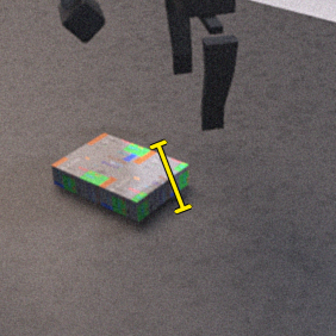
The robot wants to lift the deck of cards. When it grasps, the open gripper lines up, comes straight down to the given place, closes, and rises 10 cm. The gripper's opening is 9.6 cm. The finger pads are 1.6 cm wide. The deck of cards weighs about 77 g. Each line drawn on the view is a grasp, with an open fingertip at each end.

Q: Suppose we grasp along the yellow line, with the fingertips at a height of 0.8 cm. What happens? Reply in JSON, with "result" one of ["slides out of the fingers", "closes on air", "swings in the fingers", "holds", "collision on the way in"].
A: {"result": "slides out of the fingers"}
